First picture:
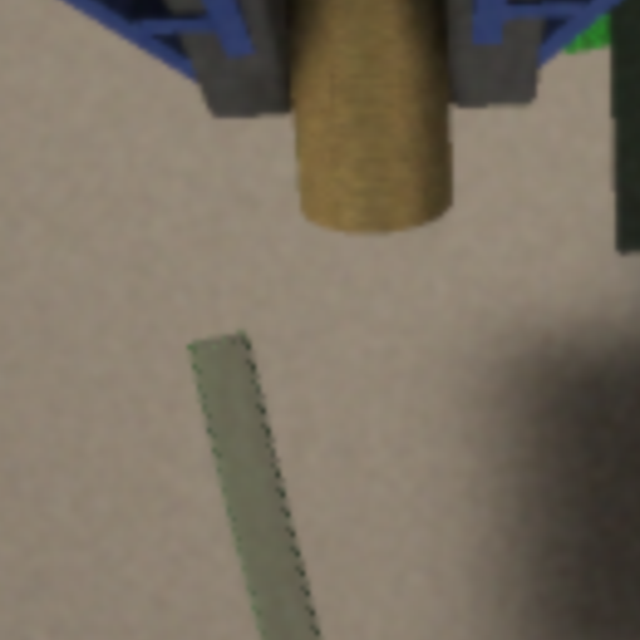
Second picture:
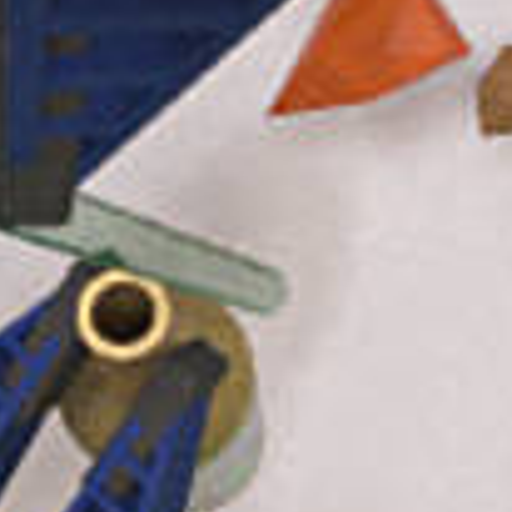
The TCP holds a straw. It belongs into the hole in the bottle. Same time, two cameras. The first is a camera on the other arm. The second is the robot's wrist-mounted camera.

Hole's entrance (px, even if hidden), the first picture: (377, 201)
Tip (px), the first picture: (218, 340)
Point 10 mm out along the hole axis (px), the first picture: (382, 291)
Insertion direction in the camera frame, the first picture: [-0.03, -0.96, -0.27]
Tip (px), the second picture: (266, 291)
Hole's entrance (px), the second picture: (123, 313)
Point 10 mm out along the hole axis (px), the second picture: (115, 296)
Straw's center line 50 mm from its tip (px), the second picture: (111, 236)
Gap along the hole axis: 23.3 mm
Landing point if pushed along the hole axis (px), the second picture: (270, 330)
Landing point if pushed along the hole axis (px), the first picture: (196, 154)

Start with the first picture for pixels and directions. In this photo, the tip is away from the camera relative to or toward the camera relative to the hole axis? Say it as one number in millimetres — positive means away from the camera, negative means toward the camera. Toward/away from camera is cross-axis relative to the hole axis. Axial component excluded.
17.0

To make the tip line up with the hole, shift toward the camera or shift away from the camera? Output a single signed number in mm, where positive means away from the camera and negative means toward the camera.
-17.0

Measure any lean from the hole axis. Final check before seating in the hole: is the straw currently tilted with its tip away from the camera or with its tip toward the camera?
It is tilted with its tip 20° away from the camera.

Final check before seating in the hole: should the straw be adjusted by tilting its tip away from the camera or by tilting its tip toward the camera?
It should be adjusted by tilting its tip 20° toward the camera.

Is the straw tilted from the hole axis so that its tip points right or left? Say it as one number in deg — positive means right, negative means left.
-7

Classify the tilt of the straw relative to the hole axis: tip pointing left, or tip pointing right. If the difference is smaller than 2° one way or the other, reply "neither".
Left

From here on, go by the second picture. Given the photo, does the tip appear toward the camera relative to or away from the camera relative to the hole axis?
Toward

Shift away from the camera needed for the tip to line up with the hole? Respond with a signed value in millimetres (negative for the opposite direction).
10.4
